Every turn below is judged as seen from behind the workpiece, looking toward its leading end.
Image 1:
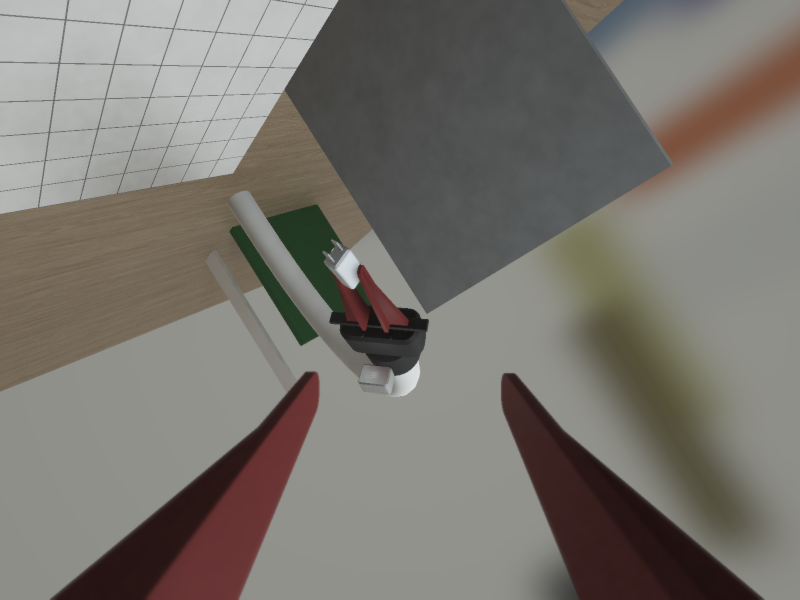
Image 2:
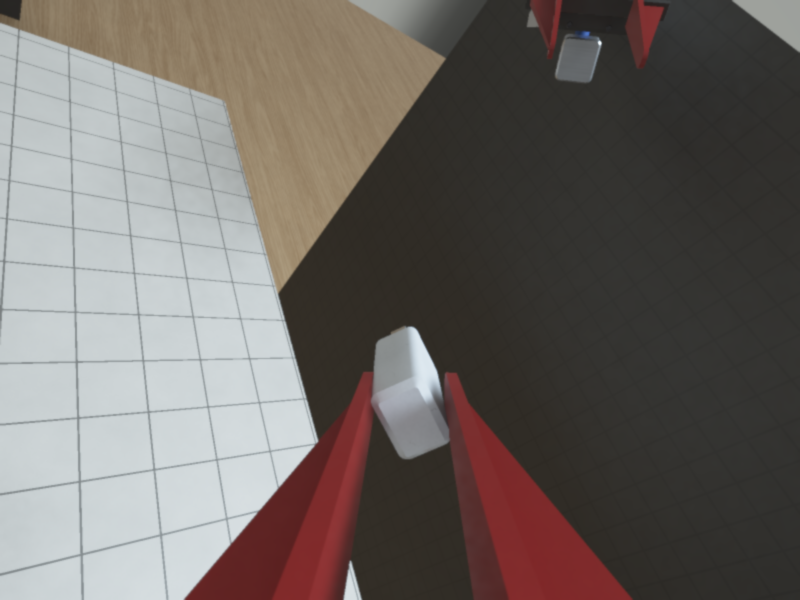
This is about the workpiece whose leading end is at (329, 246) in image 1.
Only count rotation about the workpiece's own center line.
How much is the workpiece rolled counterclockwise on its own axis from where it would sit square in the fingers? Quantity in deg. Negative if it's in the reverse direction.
25
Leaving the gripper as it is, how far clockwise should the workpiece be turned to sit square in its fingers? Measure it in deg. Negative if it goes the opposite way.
25
